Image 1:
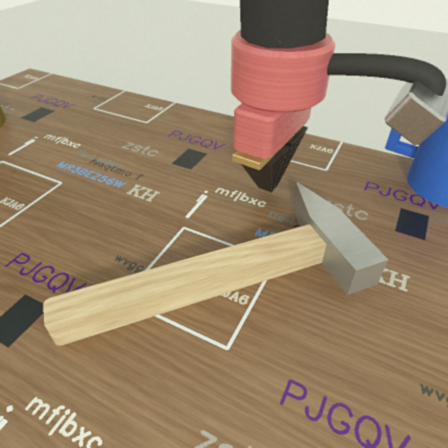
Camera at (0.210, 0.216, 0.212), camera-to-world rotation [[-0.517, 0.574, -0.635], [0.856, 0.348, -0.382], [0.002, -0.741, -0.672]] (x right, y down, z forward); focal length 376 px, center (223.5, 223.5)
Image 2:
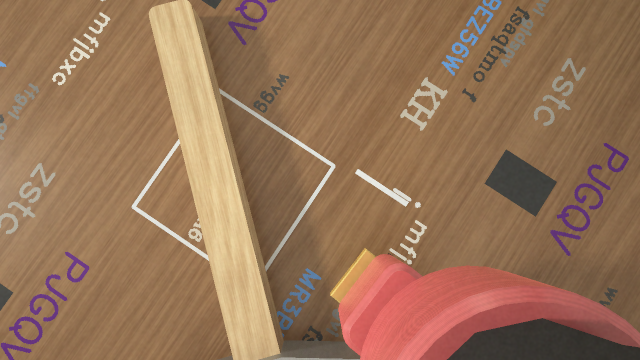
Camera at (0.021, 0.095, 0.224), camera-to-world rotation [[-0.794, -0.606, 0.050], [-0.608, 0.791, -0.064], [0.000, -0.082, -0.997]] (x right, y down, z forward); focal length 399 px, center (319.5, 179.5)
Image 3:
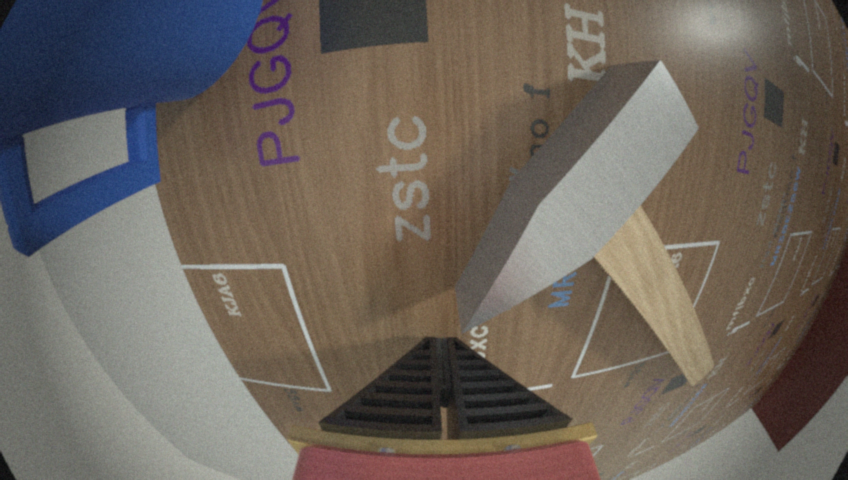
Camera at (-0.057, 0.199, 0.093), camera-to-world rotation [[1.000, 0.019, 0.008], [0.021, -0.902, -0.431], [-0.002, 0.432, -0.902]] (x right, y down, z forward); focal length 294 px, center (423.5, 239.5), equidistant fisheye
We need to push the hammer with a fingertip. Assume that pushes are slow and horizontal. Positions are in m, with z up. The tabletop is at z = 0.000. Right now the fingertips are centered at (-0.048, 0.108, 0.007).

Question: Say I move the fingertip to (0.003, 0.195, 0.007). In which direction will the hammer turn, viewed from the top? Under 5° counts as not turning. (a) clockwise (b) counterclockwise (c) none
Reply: a

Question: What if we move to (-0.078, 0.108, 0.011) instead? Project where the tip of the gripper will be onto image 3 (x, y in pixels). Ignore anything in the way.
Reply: (366, 351)
